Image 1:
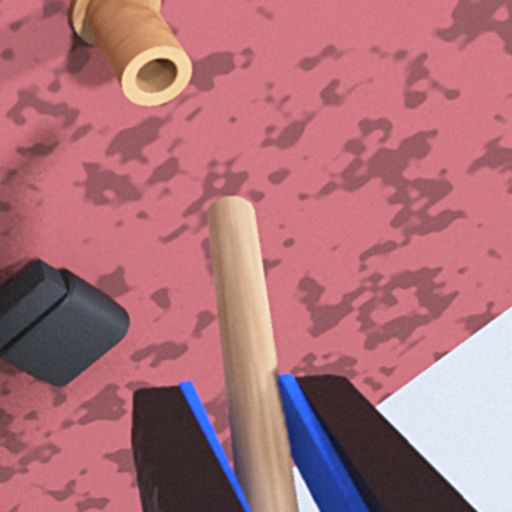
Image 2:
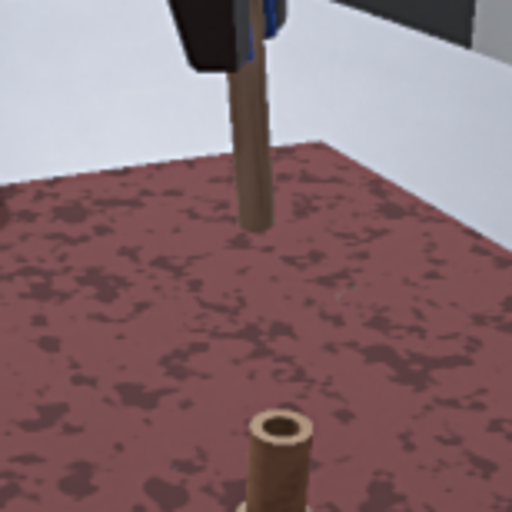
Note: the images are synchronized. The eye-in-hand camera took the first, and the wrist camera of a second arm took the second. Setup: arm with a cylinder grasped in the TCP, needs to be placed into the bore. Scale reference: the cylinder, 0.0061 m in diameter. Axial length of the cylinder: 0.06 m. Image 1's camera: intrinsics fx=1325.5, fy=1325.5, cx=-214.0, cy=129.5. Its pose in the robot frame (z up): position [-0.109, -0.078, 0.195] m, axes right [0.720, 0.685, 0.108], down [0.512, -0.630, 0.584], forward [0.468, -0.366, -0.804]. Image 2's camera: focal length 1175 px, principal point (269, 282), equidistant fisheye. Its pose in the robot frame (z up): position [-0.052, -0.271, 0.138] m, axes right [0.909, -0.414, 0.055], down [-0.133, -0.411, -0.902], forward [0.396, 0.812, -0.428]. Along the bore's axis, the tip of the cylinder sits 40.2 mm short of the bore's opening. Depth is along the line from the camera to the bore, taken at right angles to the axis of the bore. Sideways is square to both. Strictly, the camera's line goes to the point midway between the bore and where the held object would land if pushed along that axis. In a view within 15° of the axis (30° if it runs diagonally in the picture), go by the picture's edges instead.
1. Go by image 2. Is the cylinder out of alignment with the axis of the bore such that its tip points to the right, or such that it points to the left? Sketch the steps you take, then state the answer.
Tip at (257, 224)
20 mm back along its center line: (249, 122)
If it were straight, that would be at (263, 107)
The difference has a component of 11.9 px to the left
At about 6.42 px/mm, that's 11.9 / 6.42 = 1.9 mm
Its tail end leans asin(1.9 / 20) = 5° that way, so its tip points to the right
=> right

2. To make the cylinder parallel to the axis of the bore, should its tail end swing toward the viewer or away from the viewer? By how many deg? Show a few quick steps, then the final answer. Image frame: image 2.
If it were straight, the cylinder would be seen about 67° from end-on
It's seen about 52° from end-on
Its tail end leans 67 - 52 = 15° toward the viewer, so its tip points away from the viewer
=> away, 15 deg

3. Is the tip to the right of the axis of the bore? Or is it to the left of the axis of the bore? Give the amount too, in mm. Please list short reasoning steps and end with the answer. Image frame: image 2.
Tip at (257, 224), bore at (281, 426)
Gap along the axis ≈ 40.2 mm
Pushed straight in, it lands at (245, 431)
Its miss has a component of 35.5 px to the left
Scale that way ≈ 5.55 px/mm
Offset = 35.5 / 5.55 = 6.4 mm
=> left, 6.4 mm
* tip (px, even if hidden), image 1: (230, 210)
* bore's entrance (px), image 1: (156, 76)
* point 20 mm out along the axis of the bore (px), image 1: (201, 150)
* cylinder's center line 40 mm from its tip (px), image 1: (259, 437)
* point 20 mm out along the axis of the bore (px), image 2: (288, 329)
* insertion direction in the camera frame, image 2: [-0.05, 0.90, 0.43]
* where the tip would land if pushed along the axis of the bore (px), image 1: (135, 50)

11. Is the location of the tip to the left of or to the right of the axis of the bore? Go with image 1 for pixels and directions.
left

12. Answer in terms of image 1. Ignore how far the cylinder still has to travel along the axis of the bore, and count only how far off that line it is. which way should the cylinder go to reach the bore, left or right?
right
